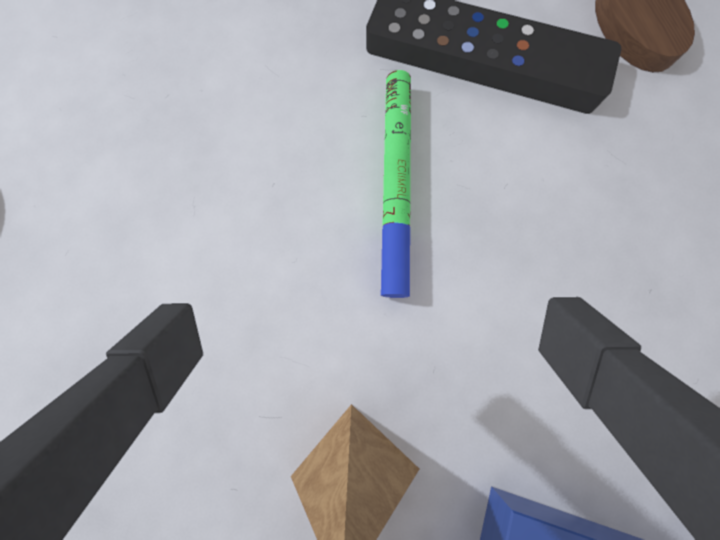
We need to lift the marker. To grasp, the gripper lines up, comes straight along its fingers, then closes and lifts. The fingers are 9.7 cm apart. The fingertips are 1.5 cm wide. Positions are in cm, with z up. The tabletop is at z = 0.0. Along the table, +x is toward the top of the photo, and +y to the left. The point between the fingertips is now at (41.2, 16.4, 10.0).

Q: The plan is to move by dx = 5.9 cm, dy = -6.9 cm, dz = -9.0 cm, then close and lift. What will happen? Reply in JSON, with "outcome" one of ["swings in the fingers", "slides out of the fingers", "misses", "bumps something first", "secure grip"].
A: {"outcome": "bumps something first"}
